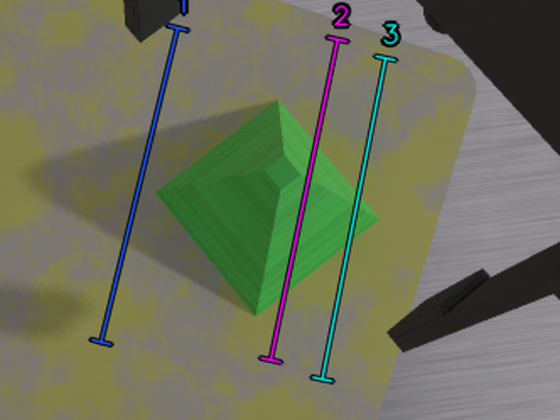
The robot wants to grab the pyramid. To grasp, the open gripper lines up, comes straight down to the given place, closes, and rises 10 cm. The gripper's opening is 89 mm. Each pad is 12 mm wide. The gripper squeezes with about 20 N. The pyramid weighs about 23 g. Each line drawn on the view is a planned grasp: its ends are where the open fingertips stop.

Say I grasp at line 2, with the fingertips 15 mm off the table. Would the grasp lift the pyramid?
No.
